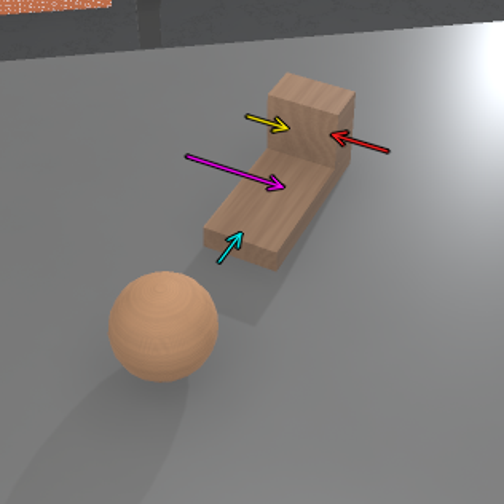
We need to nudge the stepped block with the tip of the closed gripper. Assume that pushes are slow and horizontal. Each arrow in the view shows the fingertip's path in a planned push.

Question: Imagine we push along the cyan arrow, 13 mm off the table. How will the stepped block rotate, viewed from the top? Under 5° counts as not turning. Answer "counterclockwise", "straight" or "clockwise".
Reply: straight

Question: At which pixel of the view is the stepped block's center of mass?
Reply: (293, 162)

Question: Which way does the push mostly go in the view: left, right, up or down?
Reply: up

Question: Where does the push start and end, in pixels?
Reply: From (219, 261) to (240, 233)
